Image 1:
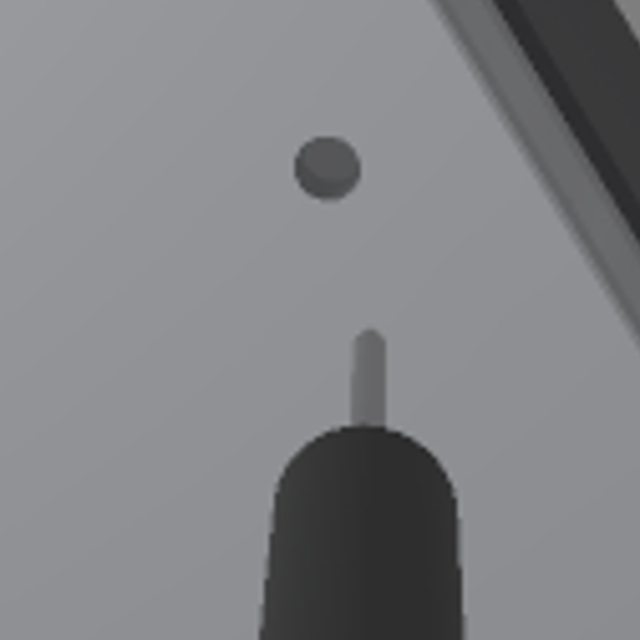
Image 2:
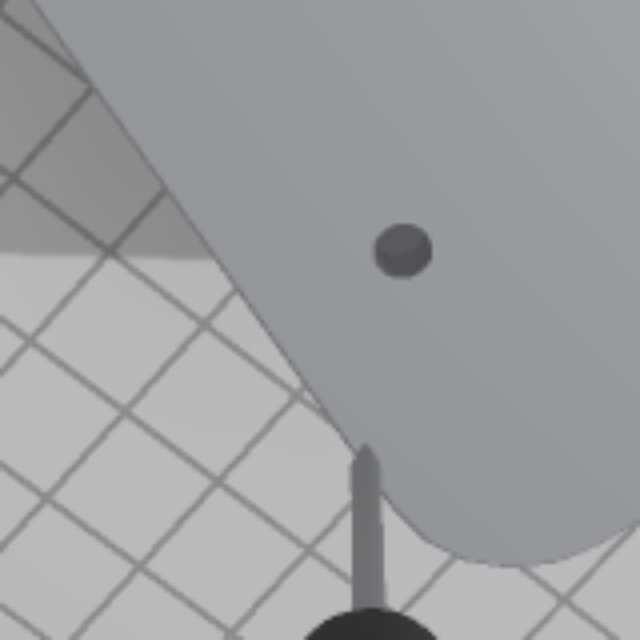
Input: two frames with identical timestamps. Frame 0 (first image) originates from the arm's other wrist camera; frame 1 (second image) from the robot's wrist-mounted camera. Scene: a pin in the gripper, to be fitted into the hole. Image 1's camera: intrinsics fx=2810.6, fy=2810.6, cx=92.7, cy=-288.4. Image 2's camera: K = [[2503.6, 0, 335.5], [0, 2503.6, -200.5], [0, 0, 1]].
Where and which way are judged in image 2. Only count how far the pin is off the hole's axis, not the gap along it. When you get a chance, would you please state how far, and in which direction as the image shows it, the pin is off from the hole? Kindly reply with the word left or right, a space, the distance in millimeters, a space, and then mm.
left 5 mm
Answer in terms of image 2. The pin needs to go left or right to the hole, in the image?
Right
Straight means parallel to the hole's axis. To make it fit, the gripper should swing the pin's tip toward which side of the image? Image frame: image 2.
Left
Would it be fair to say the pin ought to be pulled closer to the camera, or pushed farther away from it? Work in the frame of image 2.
pushed
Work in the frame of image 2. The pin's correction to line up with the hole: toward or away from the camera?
Away
